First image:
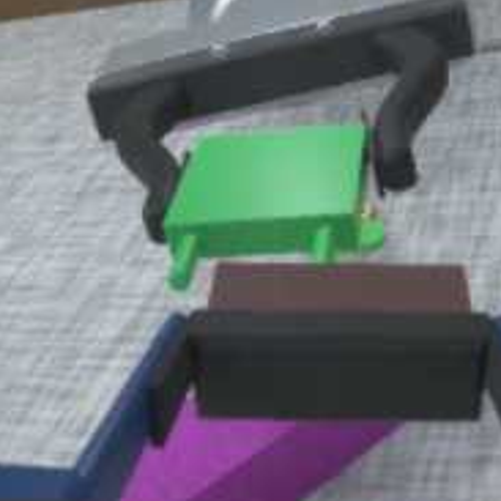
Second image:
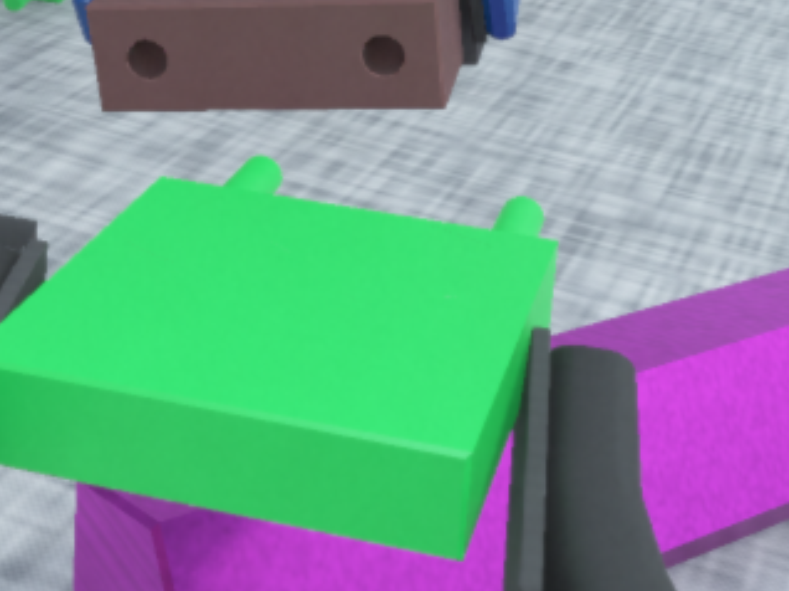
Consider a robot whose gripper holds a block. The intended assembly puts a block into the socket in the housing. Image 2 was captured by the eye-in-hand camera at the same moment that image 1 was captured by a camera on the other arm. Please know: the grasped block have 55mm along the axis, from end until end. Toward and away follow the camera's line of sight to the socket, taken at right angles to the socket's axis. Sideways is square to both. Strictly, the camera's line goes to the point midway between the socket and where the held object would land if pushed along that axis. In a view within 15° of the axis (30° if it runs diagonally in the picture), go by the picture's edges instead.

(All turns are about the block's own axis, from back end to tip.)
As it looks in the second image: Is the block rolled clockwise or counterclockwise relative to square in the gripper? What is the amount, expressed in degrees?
Counterclockwise, 4.9 deg
